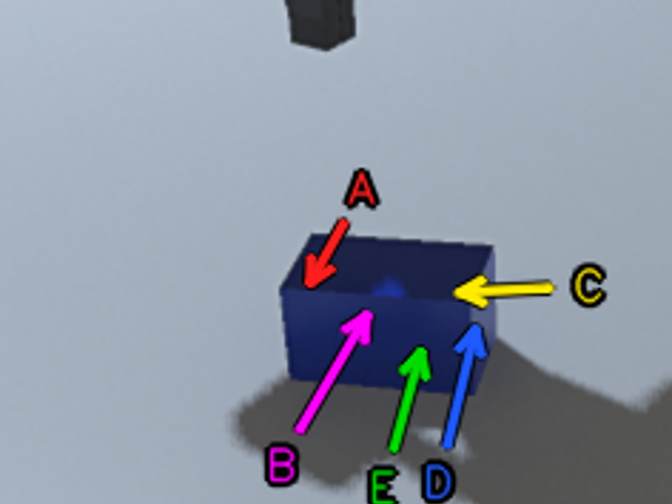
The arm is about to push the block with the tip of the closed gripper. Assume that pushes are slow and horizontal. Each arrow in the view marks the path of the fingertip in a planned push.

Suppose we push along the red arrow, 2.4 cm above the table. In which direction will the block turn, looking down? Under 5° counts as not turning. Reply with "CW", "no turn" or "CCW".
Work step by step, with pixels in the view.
The push goes from (343, 223) to (310, 283).
In the view, it goes mostly down.
The center of mass is at (391, 312). Projected to the push's height, it's at (389, 292).
The push's line passes left of the center of mass.
Pushing down, left of the center of mass, turns it counterclockwise.
Answer: CCW
